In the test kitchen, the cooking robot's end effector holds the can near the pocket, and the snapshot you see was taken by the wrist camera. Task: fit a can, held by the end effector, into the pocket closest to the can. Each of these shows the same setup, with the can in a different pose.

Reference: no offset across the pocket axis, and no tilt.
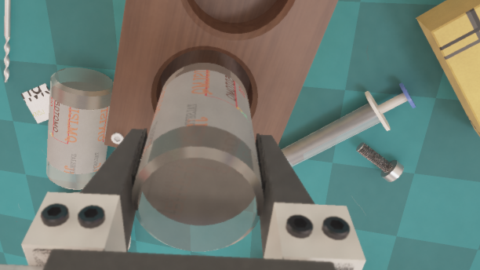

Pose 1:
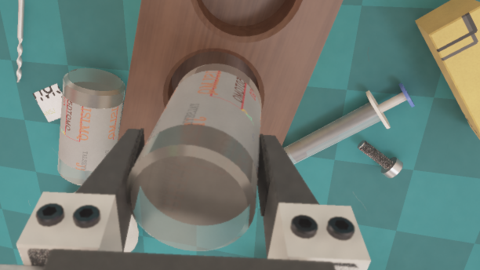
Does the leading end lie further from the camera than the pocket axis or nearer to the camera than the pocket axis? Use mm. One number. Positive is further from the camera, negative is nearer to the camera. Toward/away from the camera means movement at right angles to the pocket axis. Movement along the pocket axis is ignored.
-2.9
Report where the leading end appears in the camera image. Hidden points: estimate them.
[217, 104]
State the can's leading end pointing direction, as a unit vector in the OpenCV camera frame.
[0.14, -0.52, 0.84]
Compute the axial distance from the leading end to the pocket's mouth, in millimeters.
13.3
